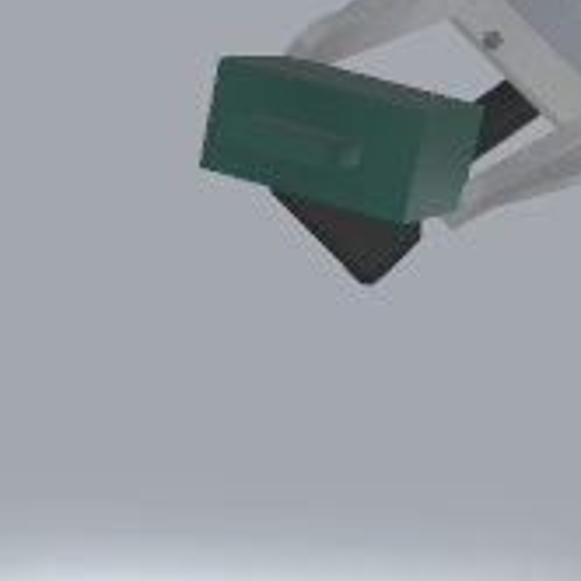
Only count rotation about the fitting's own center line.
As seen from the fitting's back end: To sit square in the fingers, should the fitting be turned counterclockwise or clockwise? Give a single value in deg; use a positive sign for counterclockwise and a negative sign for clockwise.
30

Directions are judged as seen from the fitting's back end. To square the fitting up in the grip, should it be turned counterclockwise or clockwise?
Counterclockwise

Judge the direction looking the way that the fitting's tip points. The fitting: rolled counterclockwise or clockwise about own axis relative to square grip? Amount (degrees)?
Clockwise, 30 degrees

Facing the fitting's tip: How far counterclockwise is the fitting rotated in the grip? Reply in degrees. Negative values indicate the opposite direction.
30
